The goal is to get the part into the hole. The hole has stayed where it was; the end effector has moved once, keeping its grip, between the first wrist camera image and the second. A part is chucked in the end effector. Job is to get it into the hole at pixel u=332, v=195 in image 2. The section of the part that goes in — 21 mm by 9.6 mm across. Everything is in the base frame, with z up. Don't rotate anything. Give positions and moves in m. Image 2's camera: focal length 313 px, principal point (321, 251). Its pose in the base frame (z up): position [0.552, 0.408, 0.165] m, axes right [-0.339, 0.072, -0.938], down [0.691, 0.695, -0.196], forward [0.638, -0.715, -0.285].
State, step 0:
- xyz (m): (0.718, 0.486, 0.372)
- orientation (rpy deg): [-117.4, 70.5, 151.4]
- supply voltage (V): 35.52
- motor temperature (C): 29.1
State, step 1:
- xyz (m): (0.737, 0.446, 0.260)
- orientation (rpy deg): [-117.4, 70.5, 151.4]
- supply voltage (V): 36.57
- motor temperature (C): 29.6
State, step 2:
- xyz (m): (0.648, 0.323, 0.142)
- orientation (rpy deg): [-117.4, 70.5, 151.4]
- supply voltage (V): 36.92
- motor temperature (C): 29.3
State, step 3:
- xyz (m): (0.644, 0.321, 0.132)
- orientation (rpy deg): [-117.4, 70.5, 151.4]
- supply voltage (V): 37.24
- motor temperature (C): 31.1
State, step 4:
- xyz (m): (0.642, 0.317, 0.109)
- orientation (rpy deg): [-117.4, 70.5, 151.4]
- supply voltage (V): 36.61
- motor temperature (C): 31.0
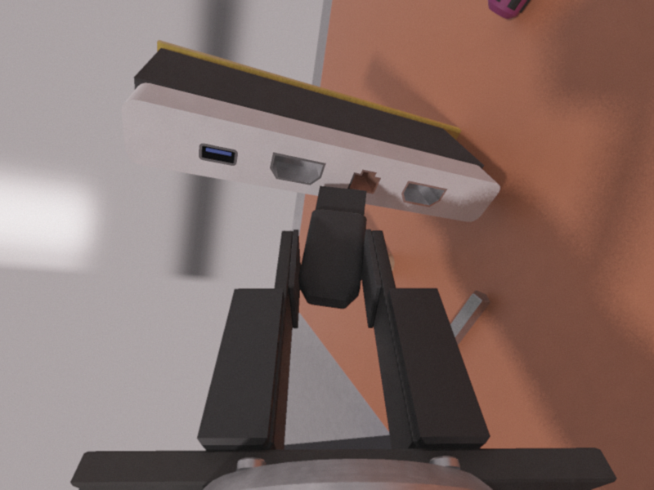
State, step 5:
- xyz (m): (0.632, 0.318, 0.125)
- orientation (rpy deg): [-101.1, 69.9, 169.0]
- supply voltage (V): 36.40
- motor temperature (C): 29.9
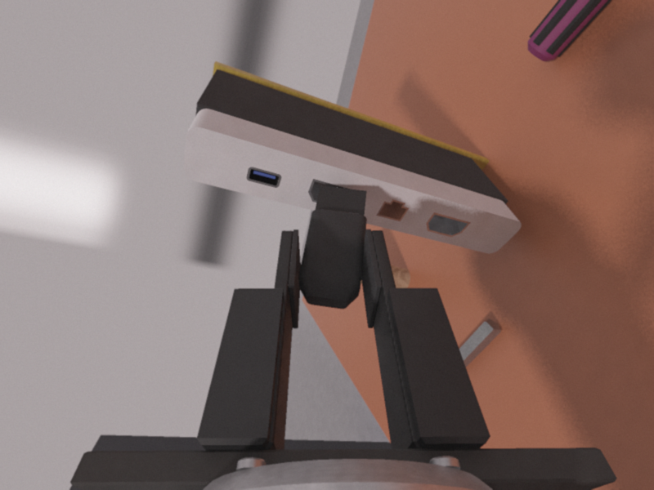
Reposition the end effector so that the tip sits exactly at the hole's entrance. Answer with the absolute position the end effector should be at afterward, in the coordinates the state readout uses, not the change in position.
(0.636, 0.314, 0.128)

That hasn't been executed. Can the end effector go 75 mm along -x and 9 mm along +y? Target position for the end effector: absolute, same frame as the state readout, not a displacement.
(0.557, 0.327, 0.125)
